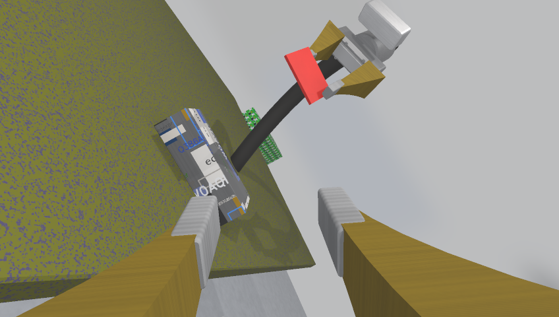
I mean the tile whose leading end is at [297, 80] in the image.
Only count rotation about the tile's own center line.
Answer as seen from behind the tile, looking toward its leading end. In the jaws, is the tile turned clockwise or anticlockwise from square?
Anticlockwise

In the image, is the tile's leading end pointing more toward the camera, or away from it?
Toward

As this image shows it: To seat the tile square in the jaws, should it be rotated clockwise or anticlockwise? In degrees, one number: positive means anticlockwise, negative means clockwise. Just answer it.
+19
